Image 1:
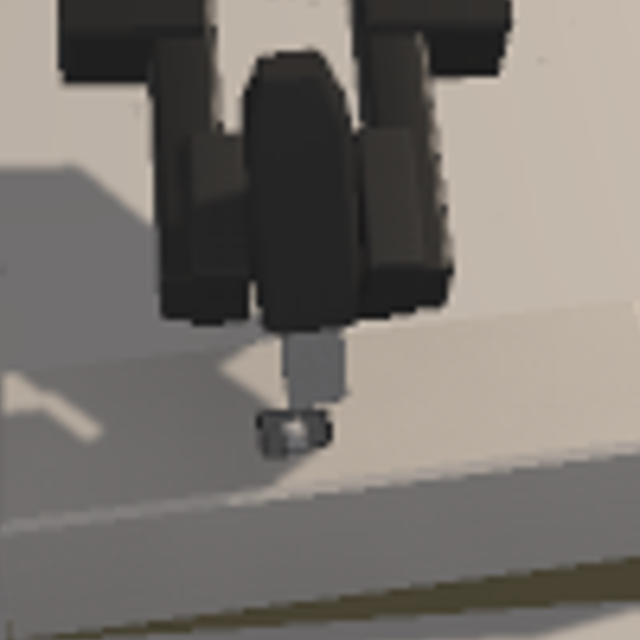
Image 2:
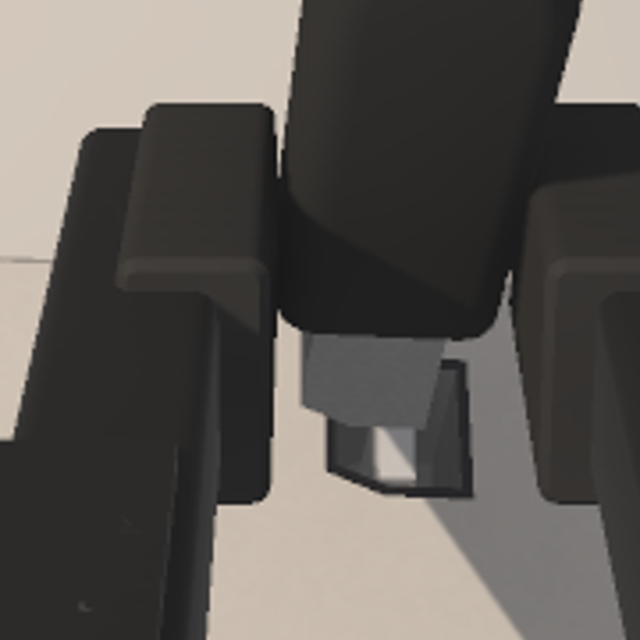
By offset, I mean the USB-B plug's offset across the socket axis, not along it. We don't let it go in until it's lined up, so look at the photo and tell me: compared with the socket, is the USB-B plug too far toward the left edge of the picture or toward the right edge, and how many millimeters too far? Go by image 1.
Toward the right edge, 2.9 mm
